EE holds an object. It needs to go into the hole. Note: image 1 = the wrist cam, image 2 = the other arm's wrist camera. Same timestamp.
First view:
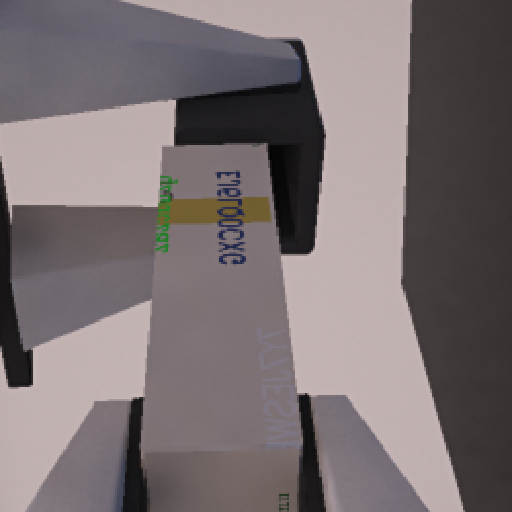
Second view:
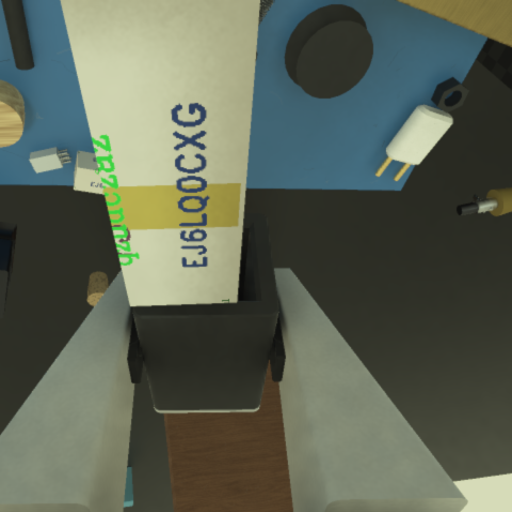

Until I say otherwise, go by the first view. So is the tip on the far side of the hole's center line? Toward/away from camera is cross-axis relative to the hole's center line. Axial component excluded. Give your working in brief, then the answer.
The first view: tip at (215, 190), hole at (247, 194)
The second view: tip at (183, 264), hole at (205, 259)
Let g be the gap along the axis, d the offset away from the first view's camera, and s the offset to the right in the first view
s ≈ -6.2 mm
In the first view it looks -1.3 mm out along the axis: 0.49 g + 0.87 d + 0.03 s = -1.3
In the second view it looks -0.9 mm out along the axis: 0.65 g + 0.05 d + 0.76 s = -0.9
Solving: g = 6.2 mm, d = -4.8 mm
=> no
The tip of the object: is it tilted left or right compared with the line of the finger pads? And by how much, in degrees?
0 deg
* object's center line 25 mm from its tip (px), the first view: (217, 263)
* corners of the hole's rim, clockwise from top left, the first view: (196, 147), (302, 147), (295, 238), (197, 238)
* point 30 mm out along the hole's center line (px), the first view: (254, 280)
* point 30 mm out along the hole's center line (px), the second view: (204, 140)
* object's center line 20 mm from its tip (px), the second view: (178, 184)
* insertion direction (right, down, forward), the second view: [0.00, 0.64, 0.77]
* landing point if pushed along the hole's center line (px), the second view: (184, 284)
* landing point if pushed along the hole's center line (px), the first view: (215, 175)
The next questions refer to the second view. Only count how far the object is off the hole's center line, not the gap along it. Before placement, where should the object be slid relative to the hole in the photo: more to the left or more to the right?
It should be slid more to the right.
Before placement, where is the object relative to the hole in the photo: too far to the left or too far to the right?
It's too far to the left.
